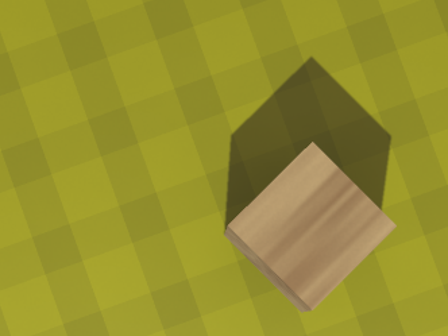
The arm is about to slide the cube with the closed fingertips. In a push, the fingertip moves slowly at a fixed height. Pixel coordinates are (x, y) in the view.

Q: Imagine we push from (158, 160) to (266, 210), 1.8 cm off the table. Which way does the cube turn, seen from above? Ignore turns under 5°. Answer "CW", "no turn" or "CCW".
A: no turn
